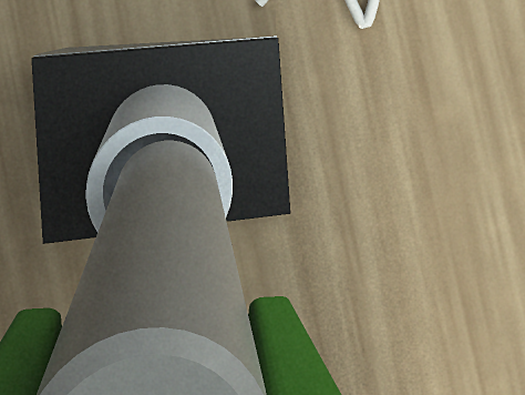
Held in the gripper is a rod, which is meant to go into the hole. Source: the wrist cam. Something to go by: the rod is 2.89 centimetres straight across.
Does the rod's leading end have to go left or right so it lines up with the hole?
left
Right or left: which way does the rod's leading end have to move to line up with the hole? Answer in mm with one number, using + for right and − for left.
-2.0
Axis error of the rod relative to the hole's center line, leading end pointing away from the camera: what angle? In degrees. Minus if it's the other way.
2
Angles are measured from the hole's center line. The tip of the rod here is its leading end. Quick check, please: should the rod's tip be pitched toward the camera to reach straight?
Yes
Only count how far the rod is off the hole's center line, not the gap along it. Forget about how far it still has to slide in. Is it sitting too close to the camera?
Yes
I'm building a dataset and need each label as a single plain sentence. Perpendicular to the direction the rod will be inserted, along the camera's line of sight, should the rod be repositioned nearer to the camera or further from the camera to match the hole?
It should be repositioned further from the camera.
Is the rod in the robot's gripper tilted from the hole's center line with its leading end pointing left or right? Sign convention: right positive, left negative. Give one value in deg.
1
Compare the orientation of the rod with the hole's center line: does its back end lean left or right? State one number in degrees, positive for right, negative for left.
-1
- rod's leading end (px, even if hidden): [167, 189]
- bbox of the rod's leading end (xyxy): [123, 146, 210, 233]
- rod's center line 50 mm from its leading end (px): [163, 248]
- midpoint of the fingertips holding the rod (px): [156, 331]
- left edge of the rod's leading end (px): [123, 190]
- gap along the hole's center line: 3.2 mm
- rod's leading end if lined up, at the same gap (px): [160, 193]
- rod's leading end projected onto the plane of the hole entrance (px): [167, 186]
